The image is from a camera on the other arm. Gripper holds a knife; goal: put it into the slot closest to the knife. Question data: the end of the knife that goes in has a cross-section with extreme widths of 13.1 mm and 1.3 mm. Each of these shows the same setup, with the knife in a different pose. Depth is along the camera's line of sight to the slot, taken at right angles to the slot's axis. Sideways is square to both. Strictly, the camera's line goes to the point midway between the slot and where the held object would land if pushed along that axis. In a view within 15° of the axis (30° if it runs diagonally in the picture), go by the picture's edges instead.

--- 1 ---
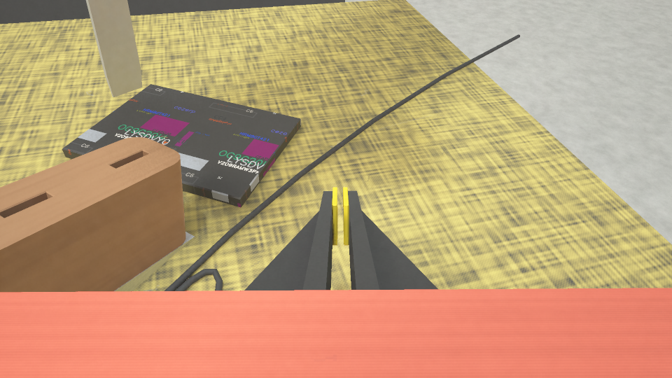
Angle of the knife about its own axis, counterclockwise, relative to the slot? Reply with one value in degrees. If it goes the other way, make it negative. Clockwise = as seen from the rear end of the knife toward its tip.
-6
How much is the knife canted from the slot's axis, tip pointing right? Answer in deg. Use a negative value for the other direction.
4
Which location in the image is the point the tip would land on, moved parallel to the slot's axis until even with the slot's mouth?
(136, 158)

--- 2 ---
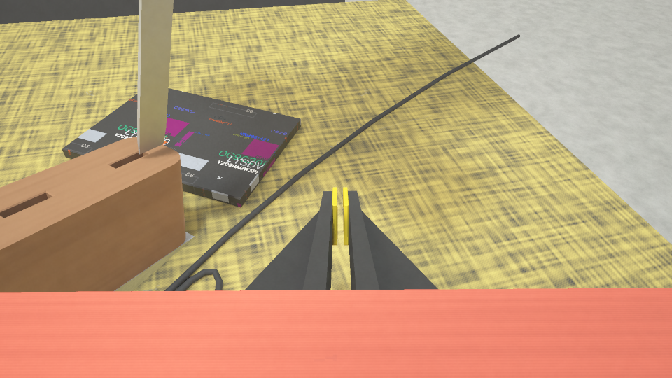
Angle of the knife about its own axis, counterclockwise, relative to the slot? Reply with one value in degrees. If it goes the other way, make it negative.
0
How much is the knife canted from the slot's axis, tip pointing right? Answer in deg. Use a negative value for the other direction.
-6
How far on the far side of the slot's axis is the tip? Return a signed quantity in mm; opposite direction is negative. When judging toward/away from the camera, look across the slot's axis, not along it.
2.5
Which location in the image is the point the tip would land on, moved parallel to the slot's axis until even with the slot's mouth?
(151, 153)

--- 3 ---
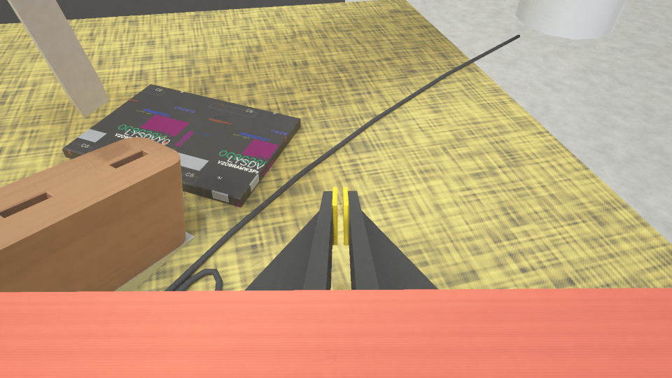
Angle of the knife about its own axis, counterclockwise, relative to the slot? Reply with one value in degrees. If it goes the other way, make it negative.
5
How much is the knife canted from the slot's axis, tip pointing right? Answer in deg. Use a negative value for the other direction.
18
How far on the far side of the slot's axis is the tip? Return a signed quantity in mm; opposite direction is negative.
-0.7
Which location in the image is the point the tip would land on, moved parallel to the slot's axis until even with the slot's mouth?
(106, 161)

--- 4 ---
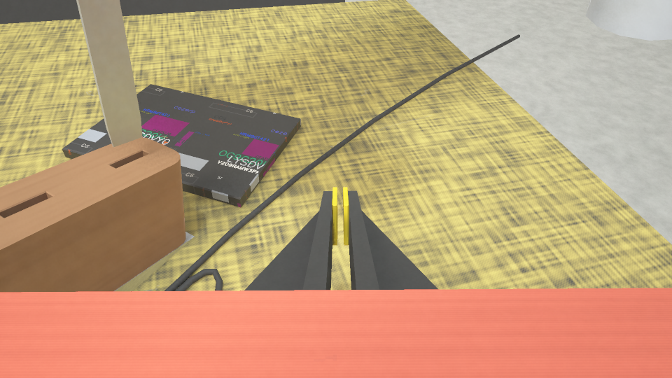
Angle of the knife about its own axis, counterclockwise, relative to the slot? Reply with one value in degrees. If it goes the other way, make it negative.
-9
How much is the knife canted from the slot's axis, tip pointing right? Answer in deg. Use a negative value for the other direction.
3
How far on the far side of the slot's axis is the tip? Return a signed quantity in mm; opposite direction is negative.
-2.2
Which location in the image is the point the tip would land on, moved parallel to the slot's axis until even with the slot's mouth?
(130, 161)

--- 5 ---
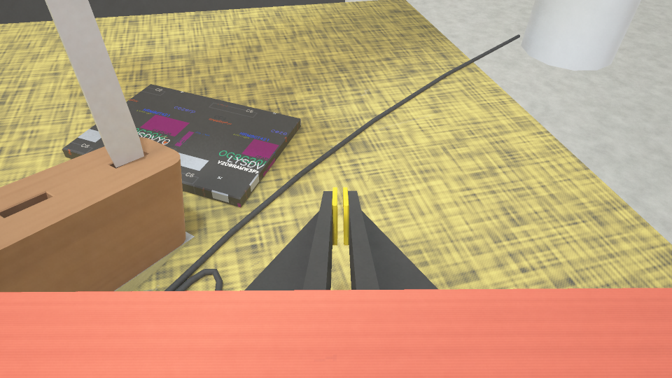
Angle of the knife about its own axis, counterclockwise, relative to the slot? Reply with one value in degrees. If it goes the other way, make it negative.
-10
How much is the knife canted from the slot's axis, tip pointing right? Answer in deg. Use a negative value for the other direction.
12
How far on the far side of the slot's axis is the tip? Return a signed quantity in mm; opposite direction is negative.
-3.7
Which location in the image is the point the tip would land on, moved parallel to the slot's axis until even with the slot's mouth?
(130, 163)
